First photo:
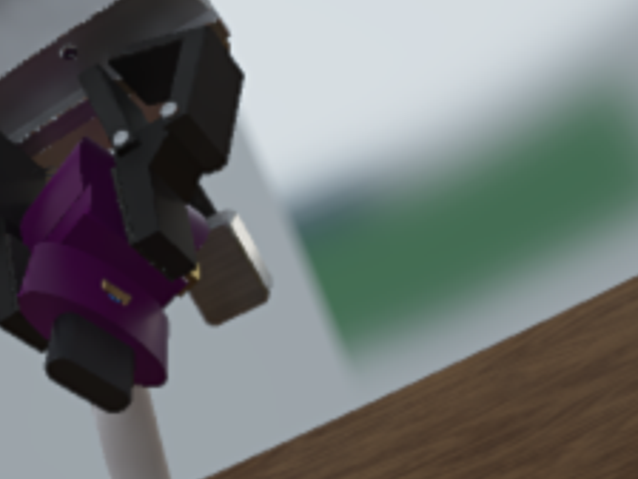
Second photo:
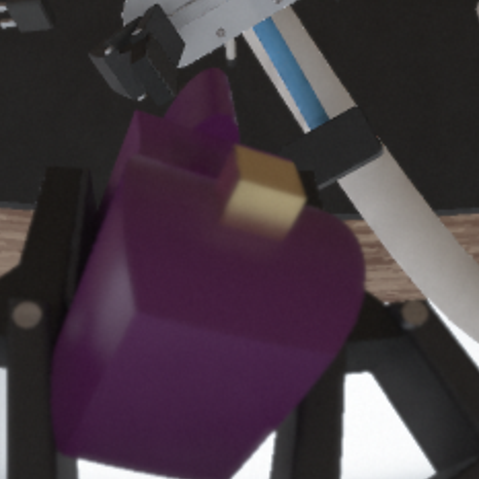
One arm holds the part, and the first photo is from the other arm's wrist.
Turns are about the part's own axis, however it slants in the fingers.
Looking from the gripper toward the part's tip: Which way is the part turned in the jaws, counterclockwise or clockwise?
Clockwise
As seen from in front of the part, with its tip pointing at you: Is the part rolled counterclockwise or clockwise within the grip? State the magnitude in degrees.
Counterclockwise, 20°
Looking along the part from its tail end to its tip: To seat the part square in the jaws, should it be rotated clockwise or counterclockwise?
Counterclockwise
